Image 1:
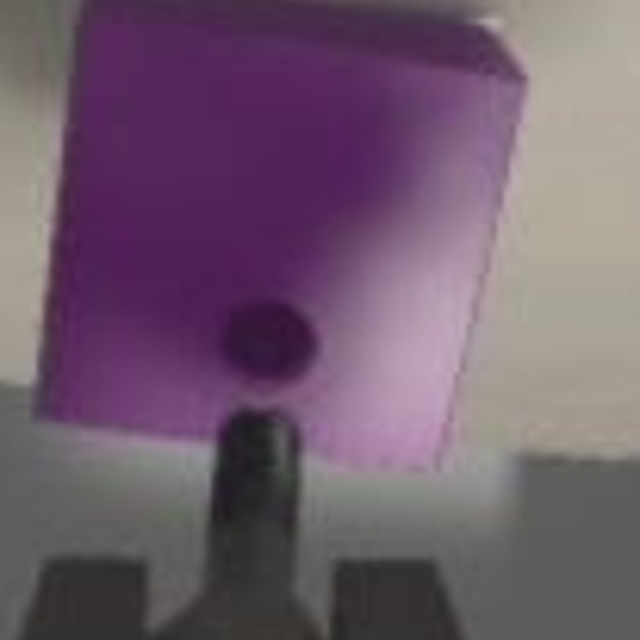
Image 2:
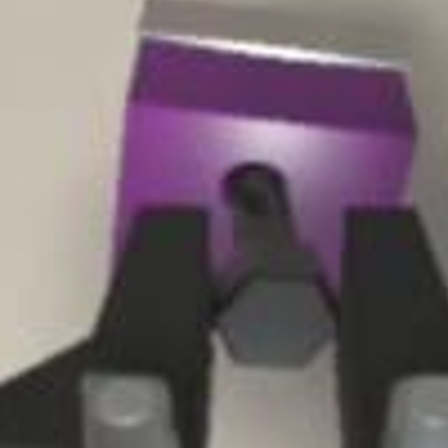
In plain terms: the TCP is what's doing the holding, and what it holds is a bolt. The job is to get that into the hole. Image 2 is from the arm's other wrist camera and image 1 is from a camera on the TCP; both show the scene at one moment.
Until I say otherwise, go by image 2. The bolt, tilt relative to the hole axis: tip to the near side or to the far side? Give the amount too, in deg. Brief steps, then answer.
If it were straight, the bolt would be seen about 37° from end-on
It's seen about 25° from end-on
Its rear end leans 37 - 25 = 12° to the near side, so its tip points to the far side
Final answer: 12° to the far side
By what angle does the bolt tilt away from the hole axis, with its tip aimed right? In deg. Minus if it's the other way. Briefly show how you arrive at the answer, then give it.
Tip at [258, 195]
30 mm back along its center line: [275, 311]
If it were straight, that would be at [256, 353]
The difference has a component of 17.9 px right
At about 9.34 px/mm, that's 17.9 / 9.34 = 1.9 mm
Its rear end leans asin(1.9 / 30) = 4° that way, so its tip points left
Final answer: -4
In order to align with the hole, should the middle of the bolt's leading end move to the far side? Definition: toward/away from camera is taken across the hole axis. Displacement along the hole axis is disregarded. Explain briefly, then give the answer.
Image 2: tip at [258, 195], hole at [253, 188]
Image 1: tip at [259, 435], hole at [266, 346]
Let g be the gap along the axis, d the offset away from image 2's camera, and s the offset to the right in image 2
s ≈ 0.7 mm
In image 2 it looks 0.9 mm out along the axis: 0.59 g + 0.81 d = 0.9
In image 1 it looks 8.2 mm out along the axis: 0.46 g - 0.88 d - 0.07 s = 8.2
Solving: g = 8.4 mm, d = -5.0 mm
Final answer: yes
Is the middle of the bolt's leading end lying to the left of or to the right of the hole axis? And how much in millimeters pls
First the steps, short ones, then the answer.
Tip at [258, 195], hole at [253, 188]
Gap along the axis ≈ 8.3 mm
Pushed straight in, it lands at [259, 160]
Its miss has a component of 4.7 px right
Scale that way ≈ 7.09 px/mm
Offset = 4.7 / 7.09 = 0.7 mm
Final answer: 0.7 mm right
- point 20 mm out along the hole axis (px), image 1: [272, 457]
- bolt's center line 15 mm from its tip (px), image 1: [250, 554]
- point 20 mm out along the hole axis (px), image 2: [252, 279]
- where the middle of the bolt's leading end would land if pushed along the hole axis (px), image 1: [258, 391]
